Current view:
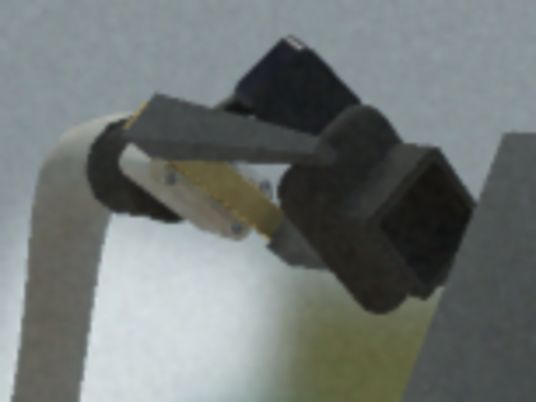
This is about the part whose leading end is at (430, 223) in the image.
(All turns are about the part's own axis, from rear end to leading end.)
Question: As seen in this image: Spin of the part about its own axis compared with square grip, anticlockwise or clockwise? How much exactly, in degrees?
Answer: clockwise, 10.6 degrees
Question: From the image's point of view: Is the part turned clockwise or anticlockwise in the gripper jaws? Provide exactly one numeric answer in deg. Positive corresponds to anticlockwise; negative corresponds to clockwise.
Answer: -10.6
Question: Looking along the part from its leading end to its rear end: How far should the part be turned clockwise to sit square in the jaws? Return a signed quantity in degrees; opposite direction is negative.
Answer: -10.6
